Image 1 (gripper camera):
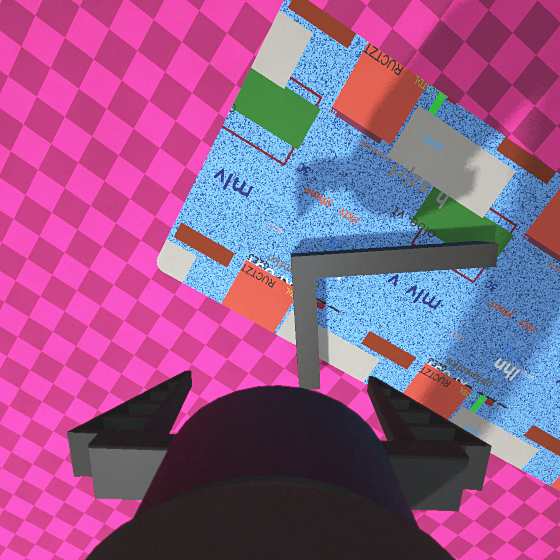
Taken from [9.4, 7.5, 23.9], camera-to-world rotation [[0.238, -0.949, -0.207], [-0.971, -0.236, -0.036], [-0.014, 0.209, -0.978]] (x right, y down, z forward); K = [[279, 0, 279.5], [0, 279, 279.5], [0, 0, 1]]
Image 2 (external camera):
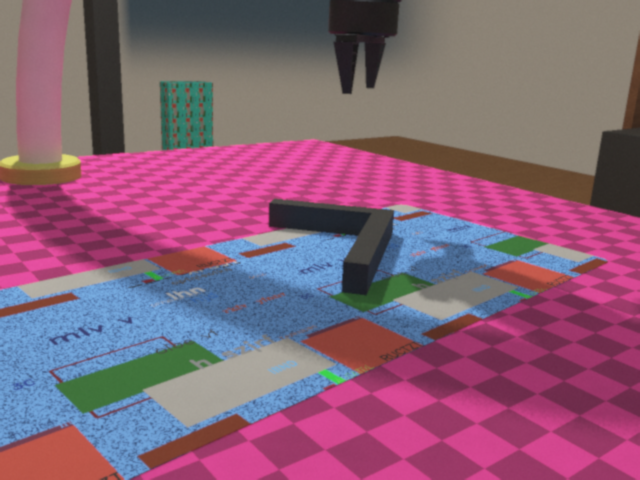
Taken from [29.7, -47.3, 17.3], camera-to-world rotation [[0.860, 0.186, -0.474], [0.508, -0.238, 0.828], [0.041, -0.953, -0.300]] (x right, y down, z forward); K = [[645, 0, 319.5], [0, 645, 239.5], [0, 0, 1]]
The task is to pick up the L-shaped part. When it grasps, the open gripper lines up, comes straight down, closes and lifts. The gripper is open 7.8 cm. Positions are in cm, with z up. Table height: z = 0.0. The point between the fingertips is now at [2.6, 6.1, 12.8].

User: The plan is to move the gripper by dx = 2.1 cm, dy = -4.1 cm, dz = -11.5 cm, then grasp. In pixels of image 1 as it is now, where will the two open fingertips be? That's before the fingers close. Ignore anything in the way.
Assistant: [288, 291] and [381, 293]

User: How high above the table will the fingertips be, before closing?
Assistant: 1.3 cm

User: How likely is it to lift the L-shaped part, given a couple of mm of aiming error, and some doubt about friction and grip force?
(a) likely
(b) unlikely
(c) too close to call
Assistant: a
